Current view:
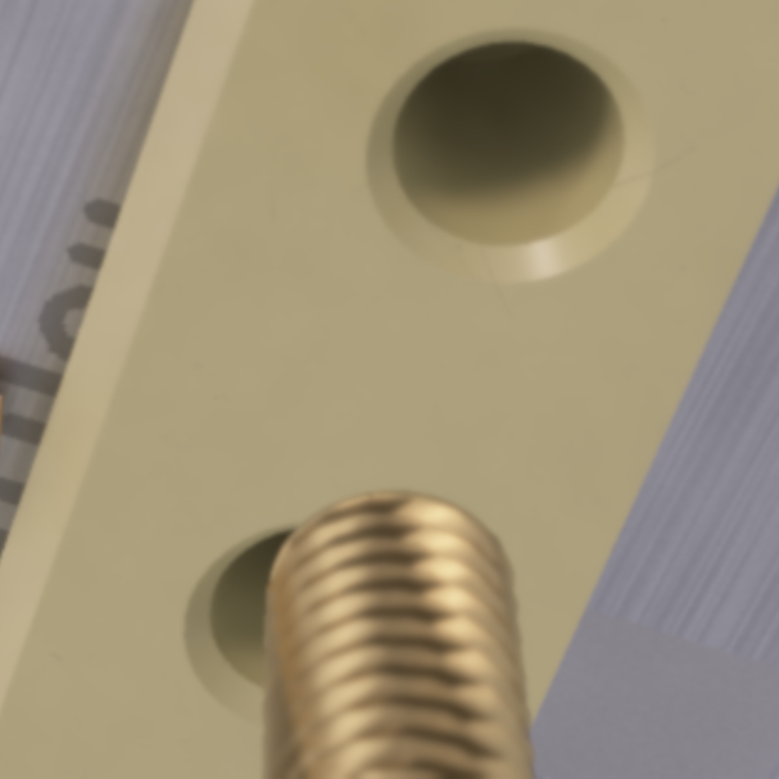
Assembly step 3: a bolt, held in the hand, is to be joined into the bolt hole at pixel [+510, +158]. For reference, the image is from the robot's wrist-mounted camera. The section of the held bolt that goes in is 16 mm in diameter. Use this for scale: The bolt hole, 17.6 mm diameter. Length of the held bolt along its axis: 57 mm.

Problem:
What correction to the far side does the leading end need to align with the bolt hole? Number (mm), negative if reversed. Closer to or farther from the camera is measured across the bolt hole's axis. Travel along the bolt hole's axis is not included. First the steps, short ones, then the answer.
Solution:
Leading end at (390, 585), bolt hole at (510, 158)
Gap along the axis ≈ 32.9 mm
Pushed straight in, it lands at (375, 304)
Its miss has a component of 131.7 px to the far side
Scale that way ≈ 11.49 px/mm
Offset = 131.7 / 11.49 = 11.5 mm
So: -11.5
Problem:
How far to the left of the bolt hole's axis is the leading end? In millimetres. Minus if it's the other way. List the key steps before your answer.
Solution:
Leading end at (390, 585), bolt hole at (510, 158)
Gap along the axis ≈ 32.9 mm
Pushed straight in, it lands at (375, 304)
Its miss has a component of 148.7 px left
Scale that way ≈ 13.3 px/mm
Offset = 148.7 / 13.3 = 11.2 mm
So: 11.2
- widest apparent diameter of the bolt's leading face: 226 px
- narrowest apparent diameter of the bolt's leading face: 183 px
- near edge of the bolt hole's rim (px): (501, 53)
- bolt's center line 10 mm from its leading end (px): (395, 693)
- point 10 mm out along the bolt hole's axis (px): (521, 228)
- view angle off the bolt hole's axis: 30°
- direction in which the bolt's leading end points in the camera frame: [-0.05, -0.39, 0.92]
